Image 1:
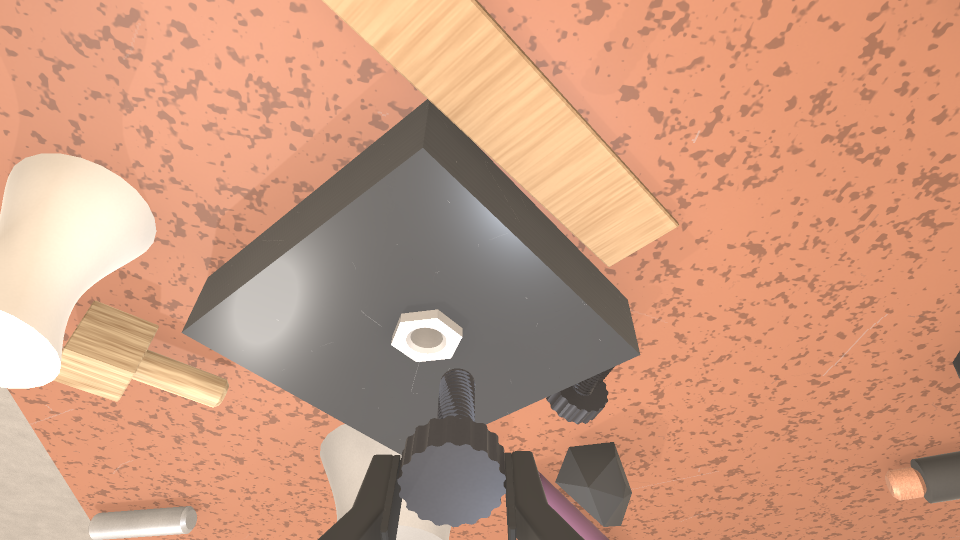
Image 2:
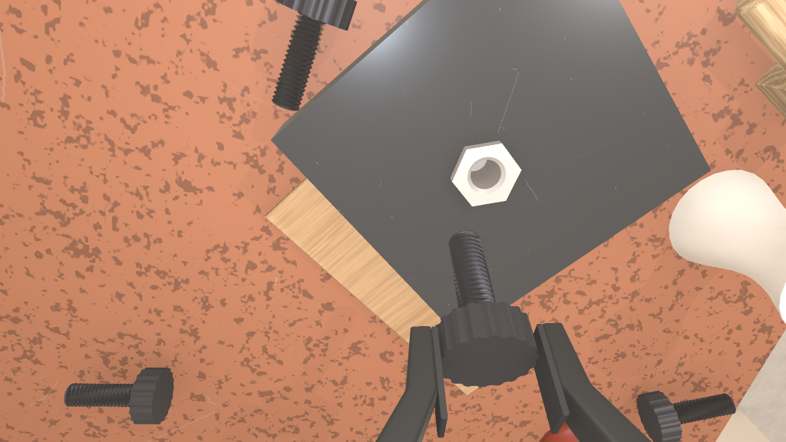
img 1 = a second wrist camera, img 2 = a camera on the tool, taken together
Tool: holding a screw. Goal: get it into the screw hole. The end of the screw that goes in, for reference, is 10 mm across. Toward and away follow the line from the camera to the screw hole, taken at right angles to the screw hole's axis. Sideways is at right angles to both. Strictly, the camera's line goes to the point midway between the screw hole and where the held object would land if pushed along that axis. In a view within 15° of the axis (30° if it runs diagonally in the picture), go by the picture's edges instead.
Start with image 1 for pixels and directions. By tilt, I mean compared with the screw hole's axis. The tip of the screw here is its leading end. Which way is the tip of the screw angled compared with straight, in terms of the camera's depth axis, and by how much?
Away from the camera, 20.1°
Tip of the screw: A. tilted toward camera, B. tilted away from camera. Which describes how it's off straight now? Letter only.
B
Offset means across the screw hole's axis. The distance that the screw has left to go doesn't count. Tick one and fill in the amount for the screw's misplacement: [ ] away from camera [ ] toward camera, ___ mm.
Toward camera, 13.2 mm
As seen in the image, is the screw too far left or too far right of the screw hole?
Too far right
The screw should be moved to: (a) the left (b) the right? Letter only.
a
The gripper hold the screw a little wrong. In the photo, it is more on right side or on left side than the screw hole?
Right side
